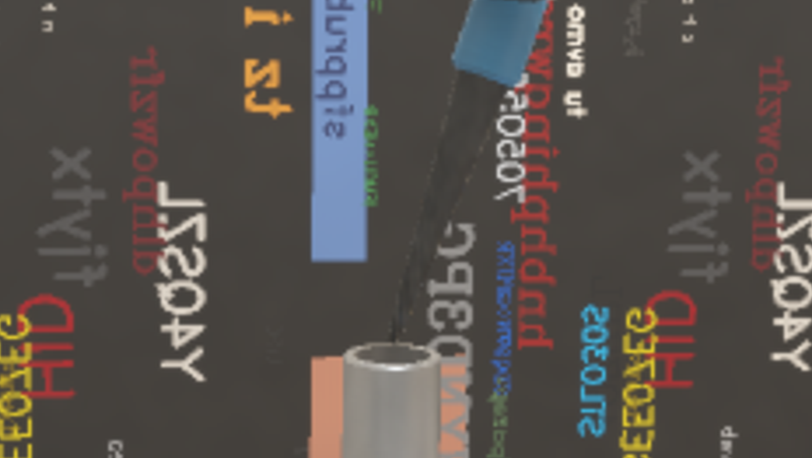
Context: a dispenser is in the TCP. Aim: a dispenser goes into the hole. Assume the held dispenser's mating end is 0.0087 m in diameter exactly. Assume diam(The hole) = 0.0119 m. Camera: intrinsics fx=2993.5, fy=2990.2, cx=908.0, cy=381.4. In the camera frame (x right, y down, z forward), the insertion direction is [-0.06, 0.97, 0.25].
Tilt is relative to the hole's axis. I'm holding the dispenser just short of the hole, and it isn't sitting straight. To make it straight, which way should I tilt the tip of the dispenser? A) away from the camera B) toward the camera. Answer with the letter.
A
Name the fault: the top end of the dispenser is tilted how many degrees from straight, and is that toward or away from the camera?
12 degrees away from the camera
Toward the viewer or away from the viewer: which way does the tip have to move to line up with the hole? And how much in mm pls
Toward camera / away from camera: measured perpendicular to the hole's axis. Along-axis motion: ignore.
Can't tell exactly from this view: probably between 12.0 mm toward and 2.0 mm toward. I'd look again from closer, or from another side.
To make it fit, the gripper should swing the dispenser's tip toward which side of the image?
Right
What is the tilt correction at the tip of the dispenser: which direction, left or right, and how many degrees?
Right, 18°
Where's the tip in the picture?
[391, 344]
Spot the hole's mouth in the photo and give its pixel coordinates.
[392, 354]
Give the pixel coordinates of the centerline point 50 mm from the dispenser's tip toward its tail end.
[493, 48]
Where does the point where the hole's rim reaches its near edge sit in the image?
[392, 364]
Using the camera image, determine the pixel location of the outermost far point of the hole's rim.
[392, 345]
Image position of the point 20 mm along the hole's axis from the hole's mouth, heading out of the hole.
[394, 230]
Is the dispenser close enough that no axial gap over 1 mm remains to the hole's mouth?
Yes
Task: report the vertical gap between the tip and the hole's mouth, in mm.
0.5 mm
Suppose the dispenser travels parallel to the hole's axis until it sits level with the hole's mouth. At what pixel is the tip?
[391, 347]
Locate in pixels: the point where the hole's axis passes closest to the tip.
[392, 352]
